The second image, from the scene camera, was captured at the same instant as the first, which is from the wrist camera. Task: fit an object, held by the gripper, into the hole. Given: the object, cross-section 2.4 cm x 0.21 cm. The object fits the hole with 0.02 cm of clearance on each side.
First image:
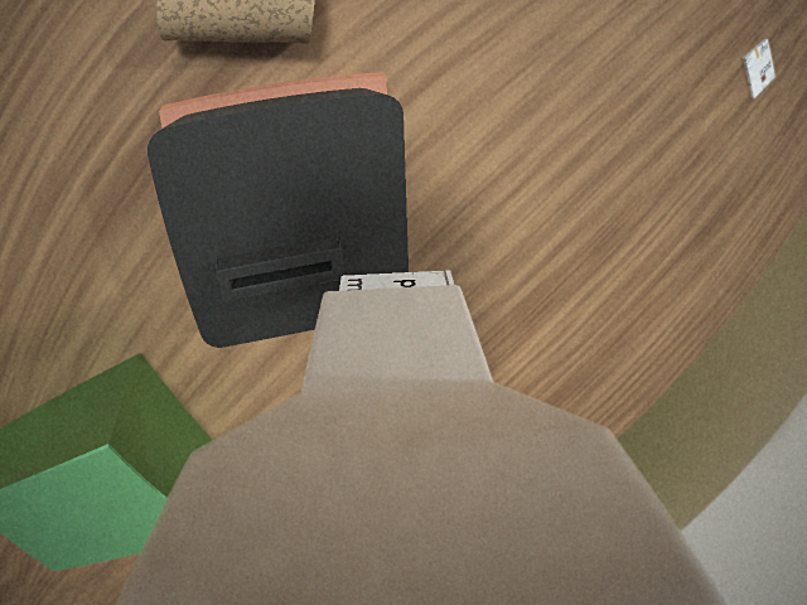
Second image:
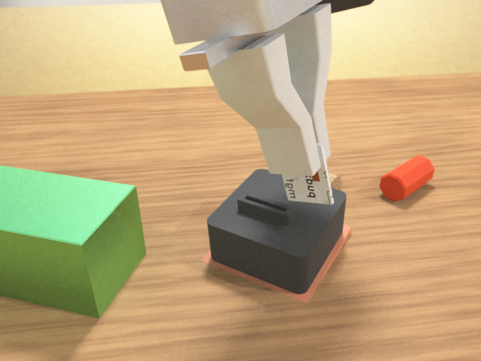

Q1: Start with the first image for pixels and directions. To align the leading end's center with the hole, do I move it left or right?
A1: Left
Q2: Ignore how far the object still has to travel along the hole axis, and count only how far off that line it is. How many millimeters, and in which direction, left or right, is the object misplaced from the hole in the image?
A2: 25.0 mm, right
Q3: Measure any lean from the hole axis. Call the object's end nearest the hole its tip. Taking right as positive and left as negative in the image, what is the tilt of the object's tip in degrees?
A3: 13.6°
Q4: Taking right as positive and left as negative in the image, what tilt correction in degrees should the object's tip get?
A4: -13.6°
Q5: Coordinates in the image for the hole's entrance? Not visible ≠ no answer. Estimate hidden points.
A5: (280, 275)
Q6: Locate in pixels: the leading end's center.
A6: (396, 276)
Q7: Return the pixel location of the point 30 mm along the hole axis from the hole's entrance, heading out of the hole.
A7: (287, 357)
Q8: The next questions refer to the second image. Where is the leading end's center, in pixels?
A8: (310, 201)
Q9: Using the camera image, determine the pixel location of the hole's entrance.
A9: (265, 203)
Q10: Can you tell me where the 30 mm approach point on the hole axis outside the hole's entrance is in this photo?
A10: (264, 154)
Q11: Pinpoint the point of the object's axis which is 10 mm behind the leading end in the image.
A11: (306, 184)
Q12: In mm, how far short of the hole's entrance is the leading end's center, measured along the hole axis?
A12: 9.9 mm
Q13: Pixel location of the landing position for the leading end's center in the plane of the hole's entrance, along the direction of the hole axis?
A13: (309, 217)
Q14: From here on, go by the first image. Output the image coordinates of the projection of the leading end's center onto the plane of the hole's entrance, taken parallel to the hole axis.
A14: (385, 257)
